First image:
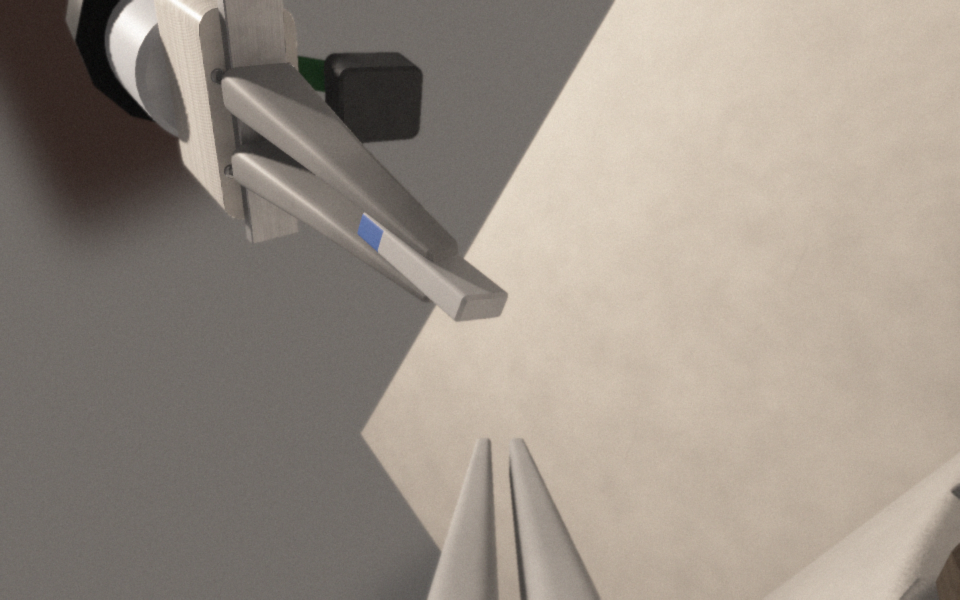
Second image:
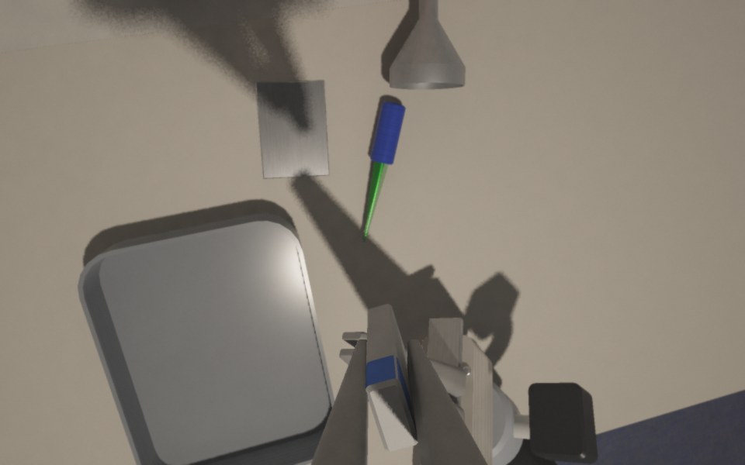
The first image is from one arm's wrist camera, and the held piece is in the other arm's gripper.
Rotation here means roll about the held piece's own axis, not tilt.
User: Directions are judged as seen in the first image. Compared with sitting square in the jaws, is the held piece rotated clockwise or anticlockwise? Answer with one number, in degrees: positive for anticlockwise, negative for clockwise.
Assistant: -17

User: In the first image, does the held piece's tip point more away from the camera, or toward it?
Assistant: toward

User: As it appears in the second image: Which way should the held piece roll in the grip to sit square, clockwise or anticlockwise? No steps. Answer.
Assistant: clockwise

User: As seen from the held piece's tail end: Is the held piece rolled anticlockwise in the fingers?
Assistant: yes

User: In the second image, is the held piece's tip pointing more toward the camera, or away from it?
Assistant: away

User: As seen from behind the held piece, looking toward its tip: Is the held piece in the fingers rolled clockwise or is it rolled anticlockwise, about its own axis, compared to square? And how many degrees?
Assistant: anticlockwise, 17 degrees
